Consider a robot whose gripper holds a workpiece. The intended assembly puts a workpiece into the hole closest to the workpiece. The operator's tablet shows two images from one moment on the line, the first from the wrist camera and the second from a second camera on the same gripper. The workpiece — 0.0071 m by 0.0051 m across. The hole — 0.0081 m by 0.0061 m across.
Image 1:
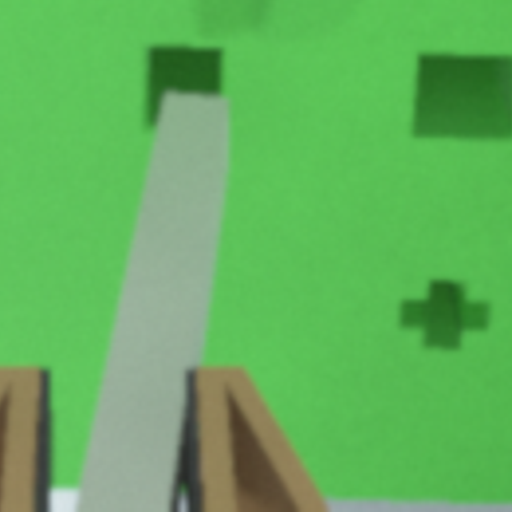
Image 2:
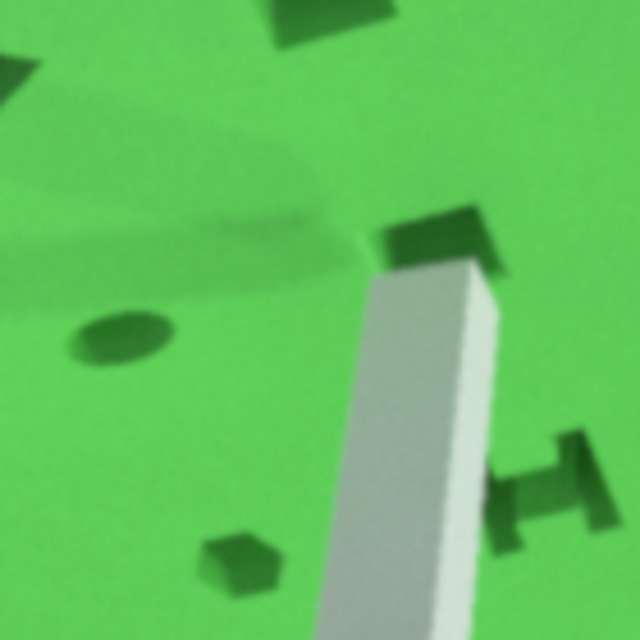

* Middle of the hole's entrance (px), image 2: x=433, y=255
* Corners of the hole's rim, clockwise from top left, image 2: x=362, y=236, x=475, y=205, x=504, y=274, x=393, y=303
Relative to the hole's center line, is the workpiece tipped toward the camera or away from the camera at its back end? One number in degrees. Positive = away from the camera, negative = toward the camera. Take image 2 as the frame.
9
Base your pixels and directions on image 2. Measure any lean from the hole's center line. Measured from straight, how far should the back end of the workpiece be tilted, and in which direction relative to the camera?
9°, toward the camera
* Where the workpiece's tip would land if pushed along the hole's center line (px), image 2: x=435, y=243
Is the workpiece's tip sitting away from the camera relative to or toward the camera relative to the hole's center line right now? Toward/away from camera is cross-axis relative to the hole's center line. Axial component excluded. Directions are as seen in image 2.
Toward
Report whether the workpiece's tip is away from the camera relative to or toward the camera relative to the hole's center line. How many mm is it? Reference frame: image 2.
Toward, 1.0 mm
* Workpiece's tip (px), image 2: x=435, y=288
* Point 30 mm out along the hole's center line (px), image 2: x=434, y=608
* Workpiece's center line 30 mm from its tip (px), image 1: x=151, y=389
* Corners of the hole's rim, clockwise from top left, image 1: x=148, y=48, x=223, y=50, x=221, y=130, x=147, y=128
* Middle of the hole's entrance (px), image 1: x=185, y=89
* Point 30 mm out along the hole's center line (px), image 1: x=186, y=382
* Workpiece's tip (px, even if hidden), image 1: x=196, y=131
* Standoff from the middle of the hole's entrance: 4.6 mm
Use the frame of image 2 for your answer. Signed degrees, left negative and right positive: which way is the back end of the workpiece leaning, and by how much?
-6°
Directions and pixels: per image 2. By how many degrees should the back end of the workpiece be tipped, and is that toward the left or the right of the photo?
6°, toward the right.
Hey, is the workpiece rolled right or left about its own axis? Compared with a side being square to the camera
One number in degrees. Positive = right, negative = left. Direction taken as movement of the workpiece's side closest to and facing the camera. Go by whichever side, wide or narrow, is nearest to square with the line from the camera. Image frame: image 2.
-25
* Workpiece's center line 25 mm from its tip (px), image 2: x=392, y=631
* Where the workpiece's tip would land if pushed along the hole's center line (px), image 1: x=196, y=94
